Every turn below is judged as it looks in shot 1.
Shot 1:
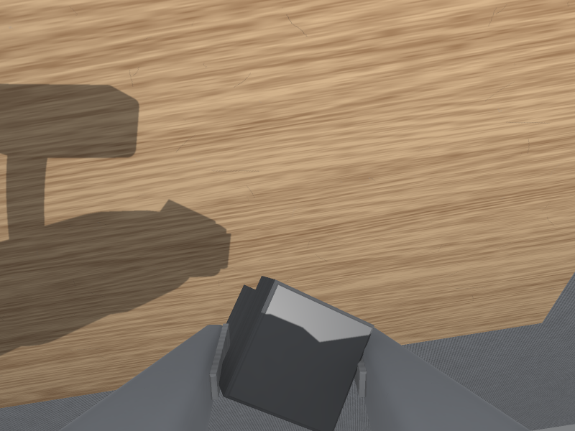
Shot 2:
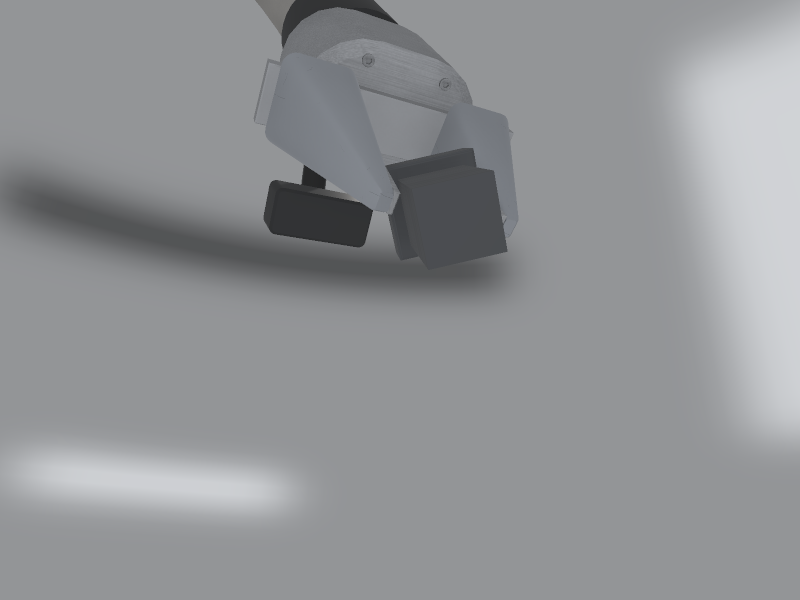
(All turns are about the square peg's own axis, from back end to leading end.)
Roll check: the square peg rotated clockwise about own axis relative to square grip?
yes

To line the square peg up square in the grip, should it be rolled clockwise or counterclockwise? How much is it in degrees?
counterclockwise, 26°
